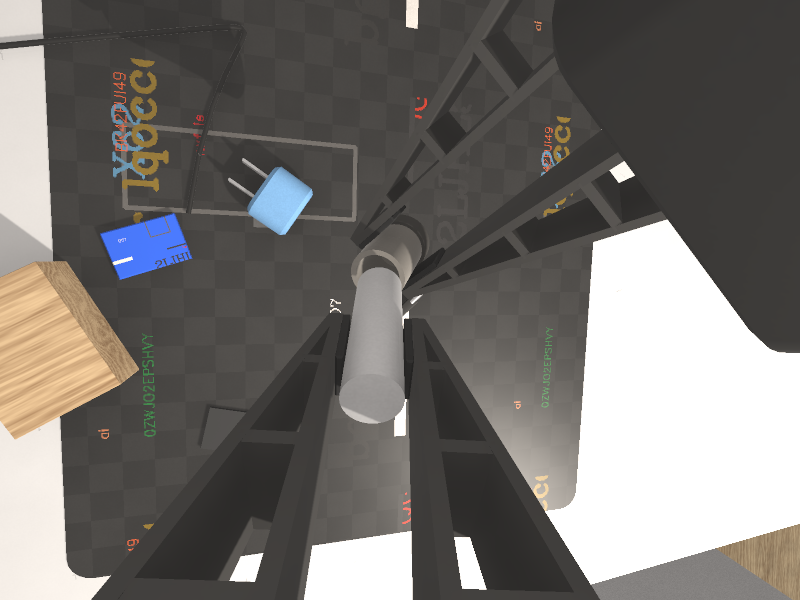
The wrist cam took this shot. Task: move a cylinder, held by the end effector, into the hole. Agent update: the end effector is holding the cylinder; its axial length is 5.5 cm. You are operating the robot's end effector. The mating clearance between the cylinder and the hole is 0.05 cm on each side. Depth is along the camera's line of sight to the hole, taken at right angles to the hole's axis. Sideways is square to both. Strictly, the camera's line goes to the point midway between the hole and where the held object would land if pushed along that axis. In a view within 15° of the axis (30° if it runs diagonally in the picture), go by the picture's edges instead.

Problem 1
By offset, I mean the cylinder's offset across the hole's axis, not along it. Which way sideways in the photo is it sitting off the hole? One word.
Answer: right
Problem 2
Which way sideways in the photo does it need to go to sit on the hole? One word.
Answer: left
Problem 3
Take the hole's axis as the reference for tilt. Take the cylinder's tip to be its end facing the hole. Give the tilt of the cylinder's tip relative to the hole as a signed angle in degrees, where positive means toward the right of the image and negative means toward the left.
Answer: -14°
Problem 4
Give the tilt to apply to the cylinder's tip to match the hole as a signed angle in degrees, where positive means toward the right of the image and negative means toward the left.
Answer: +14°
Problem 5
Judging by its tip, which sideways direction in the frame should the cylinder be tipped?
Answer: Right
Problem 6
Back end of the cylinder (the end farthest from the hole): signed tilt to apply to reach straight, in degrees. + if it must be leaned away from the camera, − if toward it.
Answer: 9°
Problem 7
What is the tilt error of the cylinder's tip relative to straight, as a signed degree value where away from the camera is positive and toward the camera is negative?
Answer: +9°
